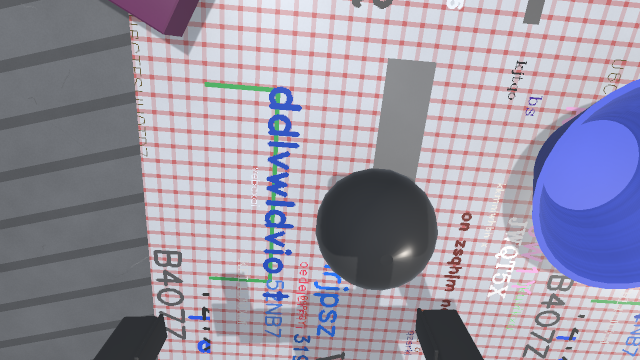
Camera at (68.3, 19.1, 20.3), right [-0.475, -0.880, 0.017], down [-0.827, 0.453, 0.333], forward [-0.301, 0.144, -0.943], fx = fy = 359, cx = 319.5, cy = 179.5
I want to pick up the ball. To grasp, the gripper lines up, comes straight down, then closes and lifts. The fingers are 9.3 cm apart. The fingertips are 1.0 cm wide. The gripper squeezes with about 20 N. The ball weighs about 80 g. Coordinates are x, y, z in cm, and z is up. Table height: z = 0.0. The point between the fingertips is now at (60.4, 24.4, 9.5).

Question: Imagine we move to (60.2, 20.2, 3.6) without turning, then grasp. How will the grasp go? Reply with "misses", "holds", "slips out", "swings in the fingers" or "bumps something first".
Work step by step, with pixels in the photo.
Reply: Open fingertips: (280, 214) and (460, 210)
Their height above the table: 3.6 cm
Way in: clear.
The fingers overlap it by 2.7 cm from their tips.
Width at the pads: 6.0 cm
Once gripped, the pads press on it about 15° from head-on.
Weight: about 80 g
Center of mass: (375, 227), 1.1 cm horizontally from the middle of where it's gripped
The pads can hold that.
Answer: holds
